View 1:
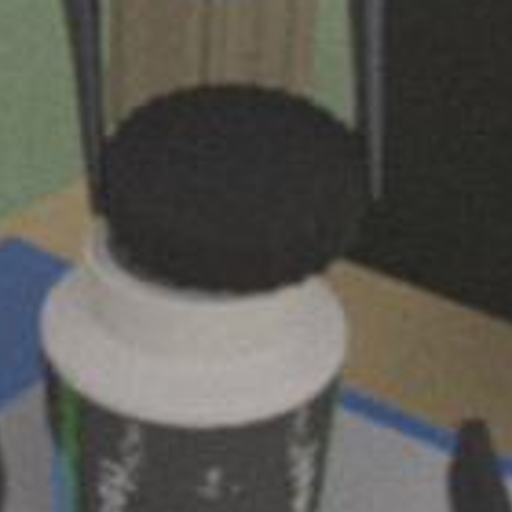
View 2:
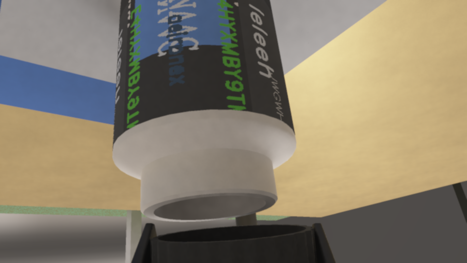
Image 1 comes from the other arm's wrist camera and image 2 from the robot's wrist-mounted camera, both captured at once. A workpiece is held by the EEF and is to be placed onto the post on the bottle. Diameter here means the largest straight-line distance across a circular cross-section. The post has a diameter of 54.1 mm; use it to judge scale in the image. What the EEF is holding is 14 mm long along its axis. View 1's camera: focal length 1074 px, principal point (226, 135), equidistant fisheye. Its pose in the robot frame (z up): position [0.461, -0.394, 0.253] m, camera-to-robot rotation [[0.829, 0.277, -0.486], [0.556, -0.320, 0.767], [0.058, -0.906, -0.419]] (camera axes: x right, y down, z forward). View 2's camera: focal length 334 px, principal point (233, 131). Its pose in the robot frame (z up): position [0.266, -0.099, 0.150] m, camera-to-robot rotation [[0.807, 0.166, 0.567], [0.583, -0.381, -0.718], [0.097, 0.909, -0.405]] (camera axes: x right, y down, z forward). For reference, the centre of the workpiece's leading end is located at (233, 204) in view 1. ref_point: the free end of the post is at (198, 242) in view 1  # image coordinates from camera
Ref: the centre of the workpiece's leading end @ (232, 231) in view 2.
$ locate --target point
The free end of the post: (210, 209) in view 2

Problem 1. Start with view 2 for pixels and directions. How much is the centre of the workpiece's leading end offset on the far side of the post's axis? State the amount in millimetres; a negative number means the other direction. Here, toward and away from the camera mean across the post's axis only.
-2.2
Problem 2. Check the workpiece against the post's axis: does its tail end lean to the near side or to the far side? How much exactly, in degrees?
12 degrees to the far side
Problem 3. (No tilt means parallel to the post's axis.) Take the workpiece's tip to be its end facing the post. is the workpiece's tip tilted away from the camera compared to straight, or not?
no
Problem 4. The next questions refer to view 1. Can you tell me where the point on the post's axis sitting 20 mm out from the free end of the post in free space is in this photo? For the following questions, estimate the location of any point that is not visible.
(202, 167)
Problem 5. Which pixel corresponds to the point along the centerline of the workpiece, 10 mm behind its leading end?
(234, 171)
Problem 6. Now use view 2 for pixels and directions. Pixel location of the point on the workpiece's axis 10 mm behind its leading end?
(234, 259)
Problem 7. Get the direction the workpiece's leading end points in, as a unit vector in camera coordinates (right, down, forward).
[-0.07, -0.98, 0.20]
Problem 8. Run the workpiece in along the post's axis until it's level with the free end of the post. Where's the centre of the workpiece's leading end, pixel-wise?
(229, 206)
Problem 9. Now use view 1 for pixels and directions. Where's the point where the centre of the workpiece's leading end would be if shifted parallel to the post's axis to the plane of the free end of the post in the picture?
(230, 239)
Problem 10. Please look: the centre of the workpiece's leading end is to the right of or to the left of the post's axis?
Right
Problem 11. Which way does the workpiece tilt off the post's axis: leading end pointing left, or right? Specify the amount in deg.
1 degree right
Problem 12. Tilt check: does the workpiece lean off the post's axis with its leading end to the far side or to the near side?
Far side
